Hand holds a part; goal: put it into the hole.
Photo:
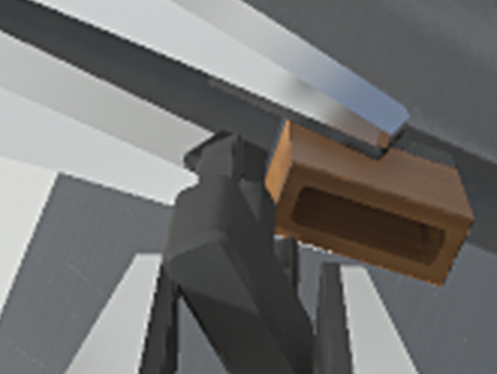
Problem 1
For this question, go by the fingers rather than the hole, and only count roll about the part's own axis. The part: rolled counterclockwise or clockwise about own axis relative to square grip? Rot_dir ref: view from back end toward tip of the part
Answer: Counterclockwise
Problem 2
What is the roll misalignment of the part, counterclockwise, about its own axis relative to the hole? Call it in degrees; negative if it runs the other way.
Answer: -46
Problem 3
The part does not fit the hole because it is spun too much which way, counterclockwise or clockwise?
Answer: clockwise
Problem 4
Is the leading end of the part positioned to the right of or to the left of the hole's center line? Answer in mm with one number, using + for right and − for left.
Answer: -17.9
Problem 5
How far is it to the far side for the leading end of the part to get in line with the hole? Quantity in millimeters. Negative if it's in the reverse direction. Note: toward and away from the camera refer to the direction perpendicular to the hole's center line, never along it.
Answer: 6.8
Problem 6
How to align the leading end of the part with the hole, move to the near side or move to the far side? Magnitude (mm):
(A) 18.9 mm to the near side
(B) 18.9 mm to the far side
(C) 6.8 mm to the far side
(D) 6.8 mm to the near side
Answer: C
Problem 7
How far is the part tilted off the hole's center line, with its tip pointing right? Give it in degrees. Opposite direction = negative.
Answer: 1
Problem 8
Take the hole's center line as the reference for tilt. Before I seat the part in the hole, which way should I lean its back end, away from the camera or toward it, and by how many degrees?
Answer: Toward the camera, by 2 degrees.
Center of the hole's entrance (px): x=369, y=226
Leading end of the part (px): x=252, y=198
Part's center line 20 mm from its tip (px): x=245, y=264
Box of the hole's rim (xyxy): [288, 183, 449, 267]
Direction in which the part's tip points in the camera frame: [0.02, -0.52, 0.85]
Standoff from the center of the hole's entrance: 2.1 mm
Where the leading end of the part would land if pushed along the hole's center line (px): x=252, y=193
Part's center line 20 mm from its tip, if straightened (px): x=248, y=260
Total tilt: 2 degrees
